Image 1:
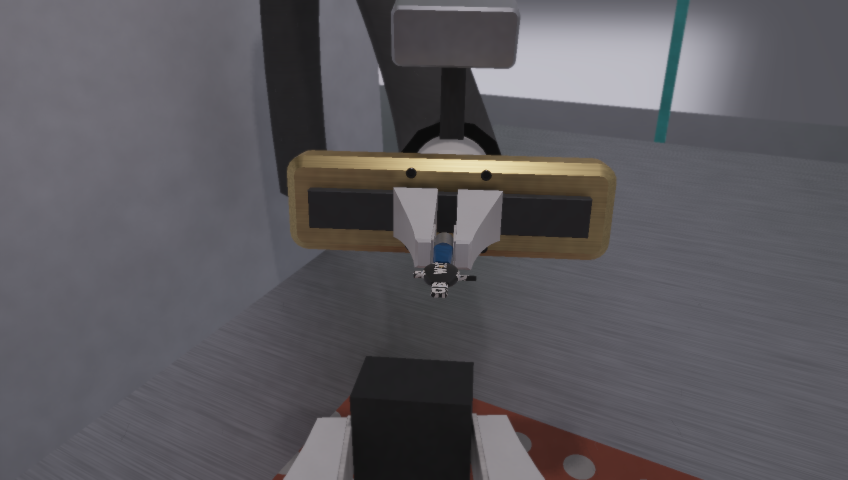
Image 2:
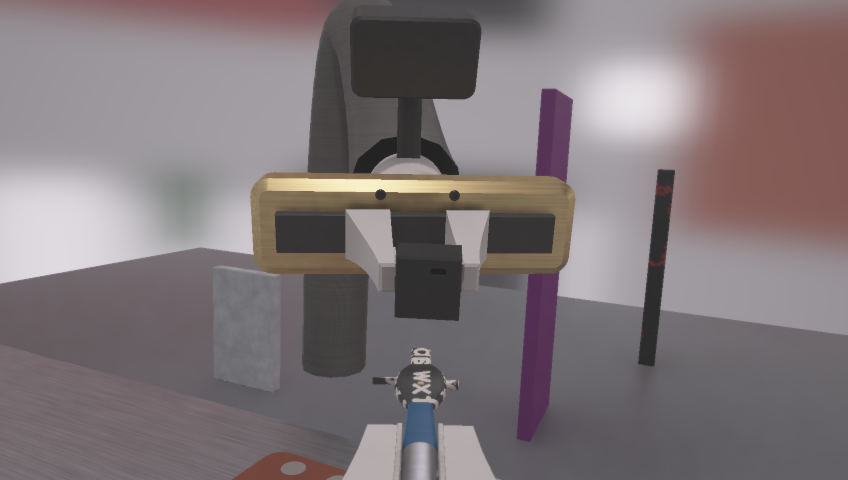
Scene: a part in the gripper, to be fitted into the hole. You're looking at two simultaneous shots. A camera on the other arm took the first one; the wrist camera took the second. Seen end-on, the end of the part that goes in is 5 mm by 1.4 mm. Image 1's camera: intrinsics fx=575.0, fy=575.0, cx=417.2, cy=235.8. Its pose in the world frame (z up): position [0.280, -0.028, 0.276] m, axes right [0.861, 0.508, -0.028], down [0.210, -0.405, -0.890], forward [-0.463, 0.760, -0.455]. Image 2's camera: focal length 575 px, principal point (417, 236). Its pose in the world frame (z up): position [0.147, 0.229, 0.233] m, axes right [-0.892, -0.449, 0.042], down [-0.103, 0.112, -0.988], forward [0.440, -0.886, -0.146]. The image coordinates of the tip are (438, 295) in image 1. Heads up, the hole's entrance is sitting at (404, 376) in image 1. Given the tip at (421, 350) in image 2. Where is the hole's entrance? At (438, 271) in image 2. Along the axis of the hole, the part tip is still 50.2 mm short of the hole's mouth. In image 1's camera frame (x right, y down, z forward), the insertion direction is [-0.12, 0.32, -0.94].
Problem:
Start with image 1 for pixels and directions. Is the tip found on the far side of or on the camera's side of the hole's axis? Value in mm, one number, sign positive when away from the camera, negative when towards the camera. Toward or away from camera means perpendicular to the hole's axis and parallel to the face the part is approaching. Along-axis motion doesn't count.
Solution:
3
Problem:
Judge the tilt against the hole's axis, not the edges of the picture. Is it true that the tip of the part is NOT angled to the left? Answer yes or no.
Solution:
yes
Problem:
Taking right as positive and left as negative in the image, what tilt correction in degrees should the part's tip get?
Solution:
-2.5°
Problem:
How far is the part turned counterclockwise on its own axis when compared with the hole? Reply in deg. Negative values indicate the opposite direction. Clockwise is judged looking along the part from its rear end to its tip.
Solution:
1.2
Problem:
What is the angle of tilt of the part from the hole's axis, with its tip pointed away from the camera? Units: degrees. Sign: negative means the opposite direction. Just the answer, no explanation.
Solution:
-1.4
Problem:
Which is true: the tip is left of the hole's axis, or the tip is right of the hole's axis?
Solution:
right
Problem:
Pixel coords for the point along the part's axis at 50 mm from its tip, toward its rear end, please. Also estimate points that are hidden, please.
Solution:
(444, 242)
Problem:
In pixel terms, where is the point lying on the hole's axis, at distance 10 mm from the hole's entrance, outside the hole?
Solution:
(410, 352)
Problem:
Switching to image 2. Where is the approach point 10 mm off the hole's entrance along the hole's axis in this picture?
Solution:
(437, 282)
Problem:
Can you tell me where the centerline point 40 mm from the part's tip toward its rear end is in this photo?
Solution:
(419, 451)
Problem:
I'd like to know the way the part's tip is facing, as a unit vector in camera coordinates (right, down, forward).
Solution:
[0.01, -0.31, 0.95]
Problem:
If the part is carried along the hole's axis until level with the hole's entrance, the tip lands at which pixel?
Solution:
(428, 280)
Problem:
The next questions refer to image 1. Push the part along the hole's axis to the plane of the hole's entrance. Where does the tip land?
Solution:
(418, 390)
